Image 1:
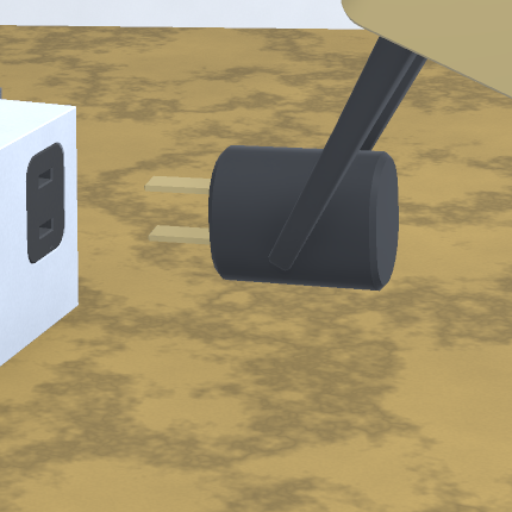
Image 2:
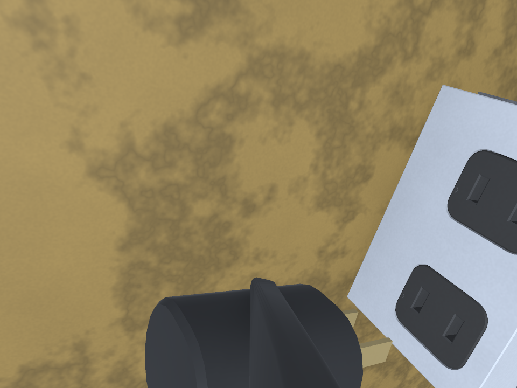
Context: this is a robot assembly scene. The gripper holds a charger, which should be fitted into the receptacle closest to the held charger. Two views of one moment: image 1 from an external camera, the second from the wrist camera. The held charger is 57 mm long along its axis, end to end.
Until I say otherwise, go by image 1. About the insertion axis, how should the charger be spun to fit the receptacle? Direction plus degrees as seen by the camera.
CW 5°
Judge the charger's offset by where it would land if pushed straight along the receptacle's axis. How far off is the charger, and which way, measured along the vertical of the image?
1.7 mm toward the top
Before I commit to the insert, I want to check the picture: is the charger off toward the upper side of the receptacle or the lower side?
It's off toward the upper side in the picture.
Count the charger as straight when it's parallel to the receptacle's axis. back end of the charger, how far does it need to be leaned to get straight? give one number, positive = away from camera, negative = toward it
-2°
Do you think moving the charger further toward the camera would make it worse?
No
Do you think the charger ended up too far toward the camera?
No
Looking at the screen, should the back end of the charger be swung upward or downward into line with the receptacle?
downward
